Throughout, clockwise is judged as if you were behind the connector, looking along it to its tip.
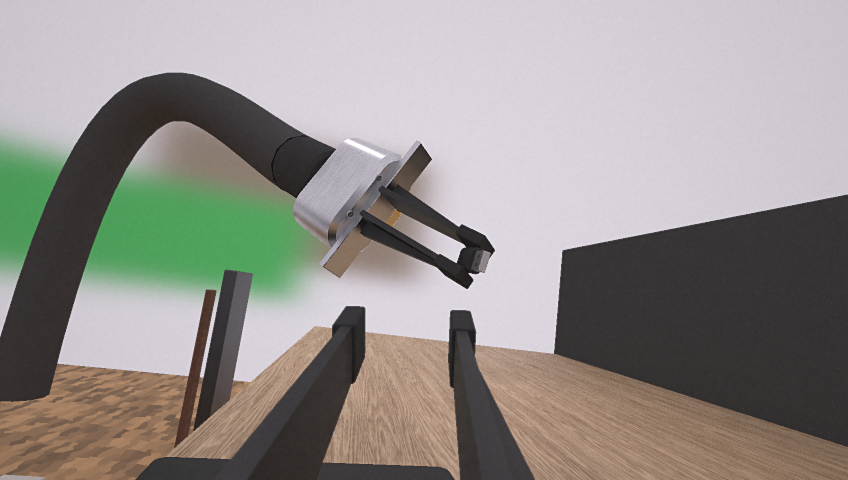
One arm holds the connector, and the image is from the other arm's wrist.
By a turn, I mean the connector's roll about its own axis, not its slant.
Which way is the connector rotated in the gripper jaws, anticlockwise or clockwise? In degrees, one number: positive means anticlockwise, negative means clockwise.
-19
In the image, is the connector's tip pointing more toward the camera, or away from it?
toward
